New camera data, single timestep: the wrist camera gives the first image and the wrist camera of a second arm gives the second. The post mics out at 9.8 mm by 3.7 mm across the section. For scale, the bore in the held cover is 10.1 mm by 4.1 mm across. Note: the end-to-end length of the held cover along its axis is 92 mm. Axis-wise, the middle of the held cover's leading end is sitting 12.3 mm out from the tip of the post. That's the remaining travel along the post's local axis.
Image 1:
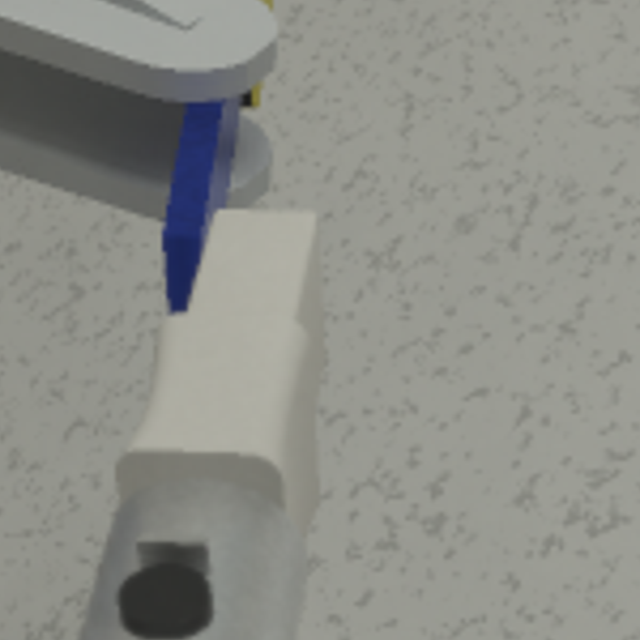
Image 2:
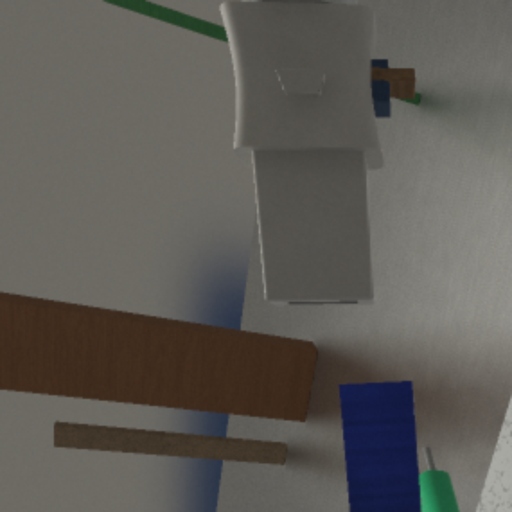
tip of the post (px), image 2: (376, 383)
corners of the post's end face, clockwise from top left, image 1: (161, 235), (202, 236), (208, 328), (169, 327)
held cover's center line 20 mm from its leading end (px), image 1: (239, 427)
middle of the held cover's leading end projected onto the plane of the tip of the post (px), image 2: (330, 389)
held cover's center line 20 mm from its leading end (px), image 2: (311, 152)
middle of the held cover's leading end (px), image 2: (322, 302)
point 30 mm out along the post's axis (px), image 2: (358, 148)
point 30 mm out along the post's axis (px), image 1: (153, 478)
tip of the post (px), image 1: (185, 283)
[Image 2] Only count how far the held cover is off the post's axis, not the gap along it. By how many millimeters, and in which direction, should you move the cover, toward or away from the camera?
9.8 mm toward the camera
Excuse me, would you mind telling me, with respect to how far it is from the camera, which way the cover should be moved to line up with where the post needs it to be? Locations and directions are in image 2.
Nearer the camera
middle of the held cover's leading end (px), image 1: (271, 286)
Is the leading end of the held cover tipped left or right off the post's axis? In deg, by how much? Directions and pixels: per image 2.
1° left
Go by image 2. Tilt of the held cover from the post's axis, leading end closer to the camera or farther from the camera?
farther
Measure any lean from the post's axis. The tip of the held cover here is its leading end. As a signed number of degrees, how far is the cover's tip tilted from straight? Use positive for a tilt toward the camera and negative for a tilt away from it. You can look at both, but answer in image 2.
-4°
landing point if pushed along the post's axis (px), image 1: (279, 212)
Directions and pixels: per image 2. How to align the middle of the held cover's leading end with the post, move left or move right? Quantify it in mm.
6.5 mm right
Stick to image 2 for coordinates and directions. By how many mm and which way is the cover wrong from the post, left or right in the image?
6.5 mm left
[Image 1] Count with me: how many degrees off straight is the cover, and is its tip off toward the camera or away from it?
2 degrees, toward the camera.
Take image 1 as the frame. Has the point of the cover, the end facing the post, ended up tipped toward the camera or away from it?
Toward the camera
